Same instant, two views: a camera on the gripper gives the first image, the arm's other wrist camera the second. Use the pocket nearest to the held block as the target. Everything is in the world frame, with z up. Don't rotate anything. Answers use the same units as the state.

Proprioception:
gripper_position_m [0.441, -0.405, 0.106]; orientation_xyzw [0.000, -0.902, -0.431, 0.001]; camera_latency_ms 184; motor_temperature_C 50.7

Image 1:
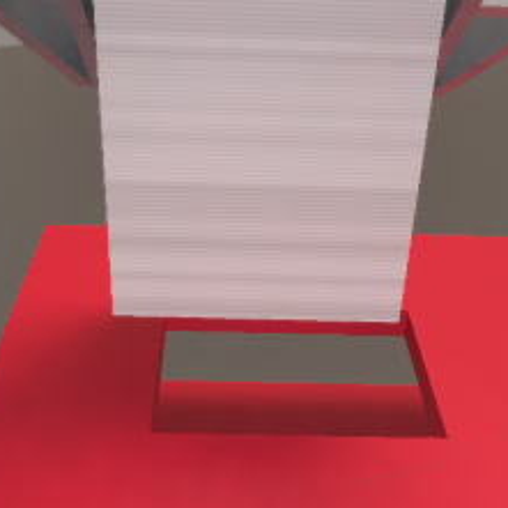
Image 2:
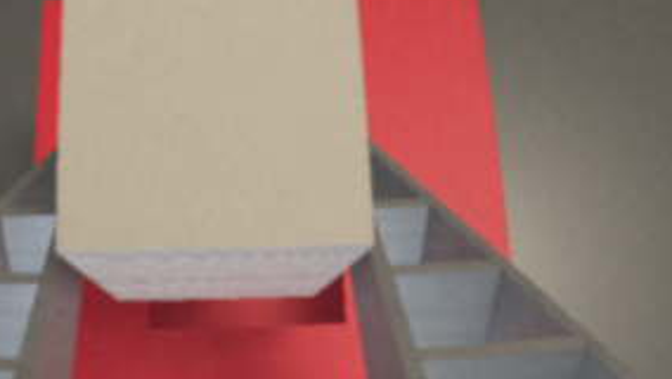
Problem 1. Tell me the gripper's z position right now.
0.106
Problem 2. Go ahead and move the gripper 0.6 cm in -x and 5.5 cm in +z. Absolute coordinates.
[0.435, -0.405, 0.161]
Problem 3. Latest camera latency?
184 ms
